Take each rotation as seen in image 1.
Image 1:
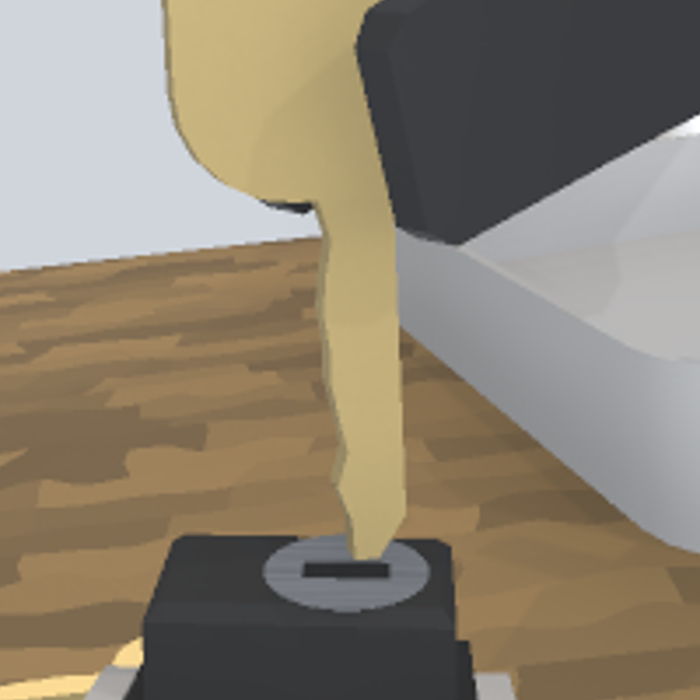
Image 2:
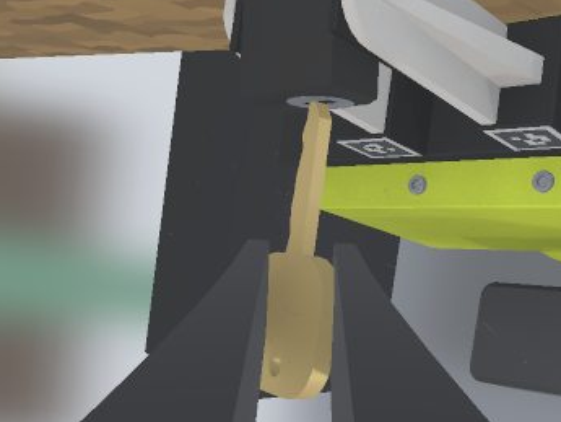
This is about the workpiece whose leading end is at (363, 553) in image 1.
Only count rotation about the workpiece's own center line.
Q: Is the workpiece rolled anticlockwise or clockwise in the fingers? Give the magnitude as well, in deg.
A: Clockwise, 31.4°

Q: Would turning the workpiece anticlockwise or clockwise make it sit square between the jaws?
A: Anticlockwise
